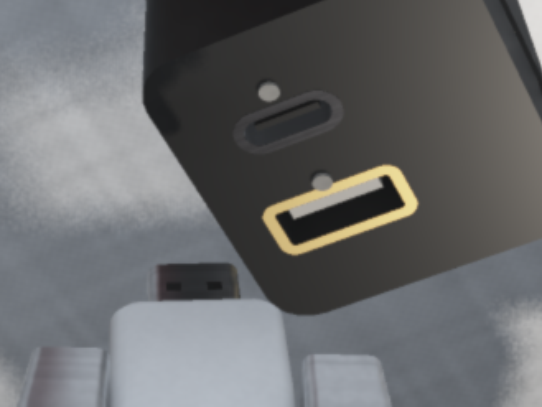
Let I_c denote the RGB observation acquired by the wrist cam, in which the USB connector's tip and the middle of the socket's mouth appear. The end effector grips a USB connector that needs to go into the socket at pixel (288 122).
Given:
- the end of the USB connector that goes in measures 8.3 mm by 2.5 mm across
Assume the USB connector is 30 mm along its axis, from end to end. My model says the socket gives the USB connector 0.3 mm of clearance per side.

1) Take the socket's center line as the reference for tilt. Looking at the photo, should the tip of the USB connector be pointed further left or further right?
It should be pointed further right.
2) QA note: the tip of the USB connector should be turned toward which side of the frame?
Right
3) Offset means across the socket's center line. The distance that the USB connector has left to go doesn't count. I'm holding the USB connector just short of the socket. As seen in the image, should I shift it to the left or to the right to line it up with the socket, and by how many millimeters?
To the right, 9.6 mm
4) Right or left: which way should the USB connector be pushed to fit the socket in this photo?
It should be pushed to the right.
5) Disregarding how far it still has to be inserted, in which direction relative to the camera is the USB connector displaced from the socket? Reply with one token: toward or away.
away
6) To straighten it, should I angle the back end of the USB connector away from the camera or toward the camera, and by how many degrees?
Away from the camera, 7 degrees
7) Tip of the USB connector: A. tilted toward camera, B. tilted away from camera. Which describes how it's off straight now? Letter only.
B
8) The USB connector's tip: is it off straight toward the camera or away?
Away, by 7°.
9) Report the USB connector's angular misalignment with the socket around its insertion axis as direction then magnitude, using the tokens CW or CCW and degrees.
CW 27
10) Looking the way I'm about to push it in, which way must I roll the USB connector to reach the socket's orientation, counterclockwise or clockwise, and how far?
Counterclockwise, 27°.
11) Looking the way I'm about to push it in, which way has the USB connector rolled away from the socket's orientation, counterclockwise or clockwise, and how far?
Clockwise, 27°.
